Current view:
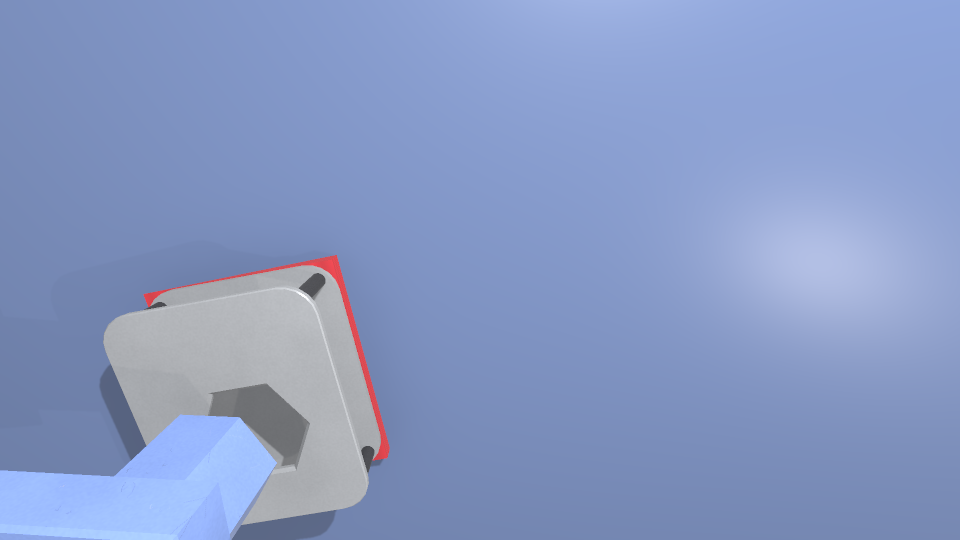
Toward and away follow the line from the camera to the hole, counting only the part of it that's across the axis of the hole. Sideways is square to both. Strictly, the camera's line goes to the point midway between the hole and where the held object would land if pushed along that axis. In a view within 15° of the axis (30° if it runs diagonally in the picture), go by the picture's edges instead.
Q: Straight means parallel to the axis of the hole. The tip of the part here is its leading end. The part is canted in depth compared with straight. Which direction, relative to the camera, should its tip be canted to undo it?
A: Away from the camera
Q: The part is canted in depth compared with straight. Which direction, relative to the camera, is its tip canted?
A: Toward the camera
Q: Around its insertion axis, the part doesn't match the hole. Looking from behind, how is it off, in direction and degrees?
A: Clockwise by 11°
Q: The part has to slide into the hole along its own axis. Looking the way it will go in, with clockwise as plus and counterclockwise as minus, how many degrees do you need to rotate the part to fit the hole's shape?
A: -11°
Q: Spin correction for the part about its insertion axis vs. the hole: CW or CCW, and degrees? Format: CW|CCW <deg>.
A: CCW 11
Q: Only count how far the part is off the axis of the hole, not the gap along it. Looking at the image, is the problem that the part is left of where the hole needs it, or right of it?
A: It's left of it.
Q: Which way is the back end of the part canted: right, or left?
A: It's canted left.
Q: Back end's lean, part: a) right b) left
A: b
